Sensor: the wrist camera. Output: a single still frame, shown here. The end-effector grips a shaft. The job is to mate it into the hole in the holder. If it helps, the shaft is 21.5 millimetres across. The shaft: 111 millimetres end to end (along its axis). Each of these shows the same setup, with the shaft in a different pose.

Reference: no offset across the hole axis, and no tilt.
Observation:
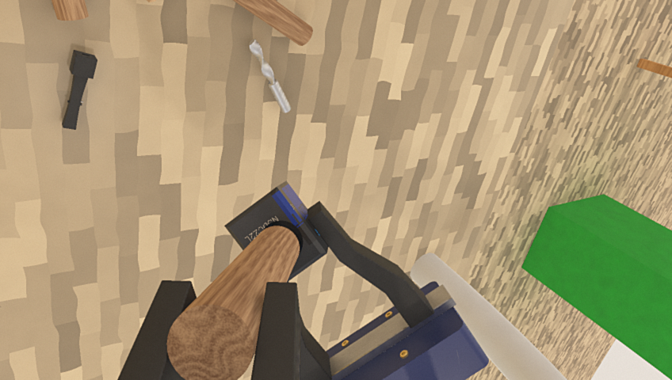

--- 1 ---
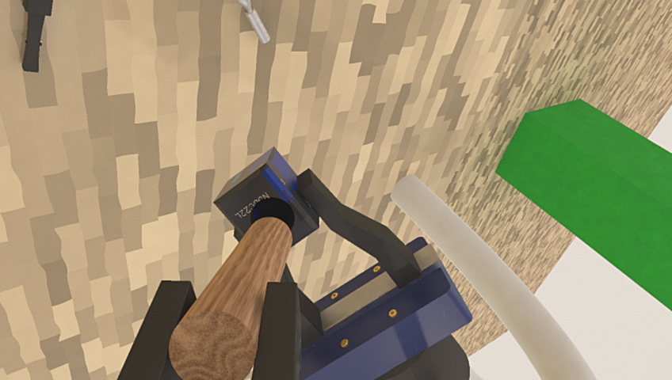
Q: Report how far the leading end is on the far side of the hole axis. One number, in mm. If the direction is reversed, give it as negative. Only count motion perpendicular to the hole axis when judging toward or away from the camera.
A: 5
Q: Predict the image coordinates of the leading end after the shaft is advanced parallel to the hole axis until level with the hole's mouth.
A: [272, 228]

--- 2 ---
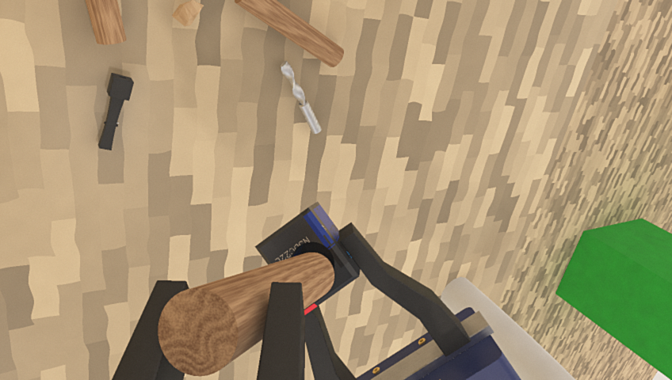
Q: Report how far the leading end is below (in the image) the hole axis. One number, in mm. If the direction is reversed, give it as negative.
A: 3
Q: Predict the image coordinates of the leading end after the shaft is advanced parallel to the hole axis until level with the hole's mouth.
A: [314, 270]

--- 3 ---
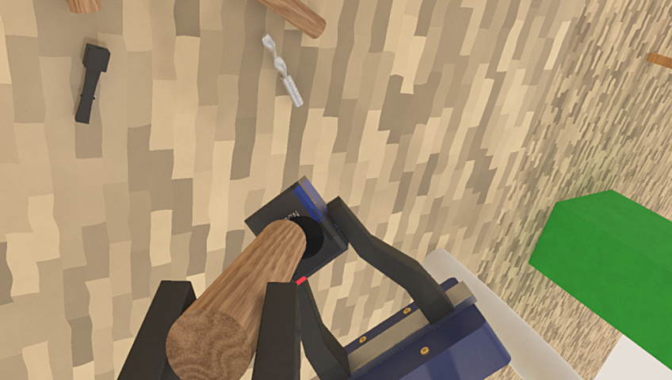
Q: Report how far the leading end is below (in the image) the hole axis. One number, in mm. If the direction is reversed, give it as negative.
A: 0
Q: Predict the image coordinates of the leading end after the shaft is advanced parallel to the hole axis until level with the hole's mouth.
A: [286, 237]

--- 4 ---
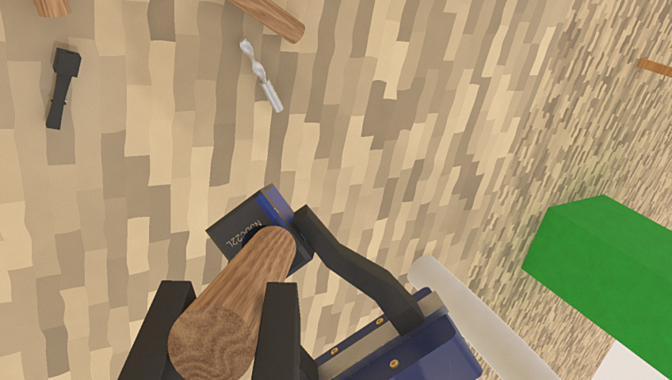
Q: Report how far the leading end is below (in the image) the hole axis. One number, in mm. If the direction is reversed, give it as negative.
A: 0
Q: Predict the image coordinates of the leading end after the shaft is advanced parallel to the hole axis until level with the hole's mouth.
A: [274, 246]

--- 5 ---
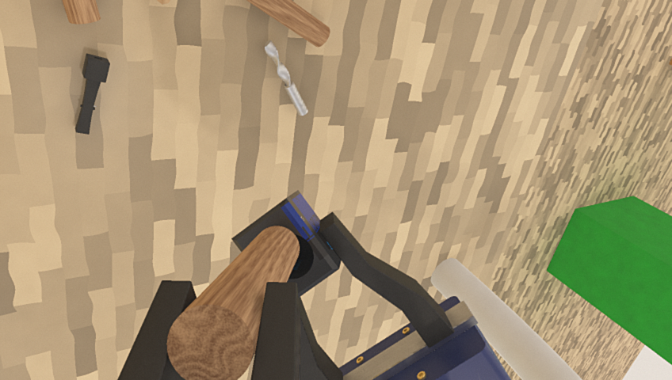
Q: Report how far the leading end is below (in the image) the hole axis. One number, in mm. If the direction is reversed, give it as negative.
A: -4
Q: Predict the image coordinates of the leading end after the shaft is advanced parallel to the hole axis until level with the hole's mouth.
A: [277, 247]

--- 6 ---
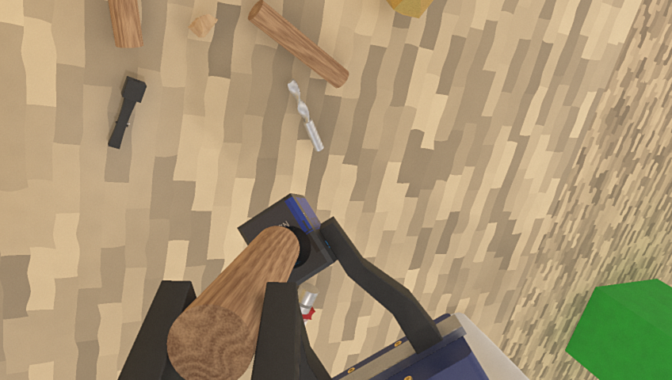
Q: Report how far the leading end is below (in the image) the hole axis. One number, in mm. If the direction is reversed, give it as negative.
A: -1
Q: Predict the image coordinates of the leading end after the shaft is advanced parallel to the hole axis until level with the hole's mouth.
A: [285, 245]

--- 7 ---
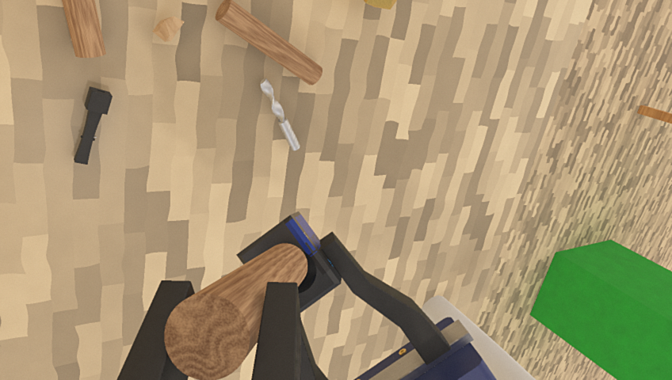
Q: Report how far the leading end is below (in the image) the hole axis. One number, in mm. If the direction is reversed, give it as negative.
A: -4
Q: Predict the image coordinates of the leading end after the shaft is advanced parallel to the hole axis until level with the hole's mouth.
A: [287, 263]
